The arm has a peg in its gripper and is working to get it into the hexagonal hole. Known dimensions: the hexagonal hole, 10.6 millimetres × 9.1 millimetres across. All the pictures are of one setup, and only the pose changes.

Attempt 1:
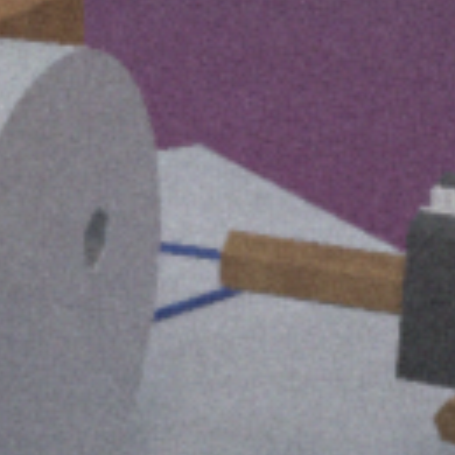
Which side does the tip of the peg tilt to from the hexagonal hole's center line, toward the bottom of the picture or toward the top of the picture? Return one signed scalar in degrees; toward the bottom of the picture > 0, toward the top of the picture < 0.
0
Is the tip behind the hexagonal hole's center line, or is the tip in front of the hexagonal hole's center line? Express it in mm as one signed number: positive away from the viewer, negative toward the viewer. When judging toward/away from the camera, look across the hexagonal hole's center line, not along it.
0.0
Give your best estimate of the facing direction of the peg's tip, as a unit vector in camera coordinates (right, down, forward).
[-0.93, -0.12, 0.34]

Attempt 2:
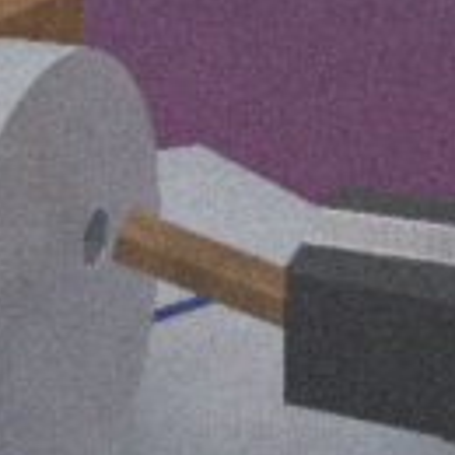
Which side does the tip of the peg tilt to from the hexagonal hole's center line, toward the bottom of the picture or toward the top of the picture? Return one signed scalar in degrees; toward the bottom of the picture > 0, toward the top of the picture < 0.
-12
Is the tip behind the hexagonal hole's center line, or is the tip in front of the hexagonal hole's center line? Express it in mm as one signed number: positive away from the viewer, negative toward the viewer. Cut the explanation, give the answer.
-4.5
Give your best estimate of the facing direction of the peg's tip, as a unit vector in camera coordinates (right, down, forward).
[-0.91, -0.35, 0.22]
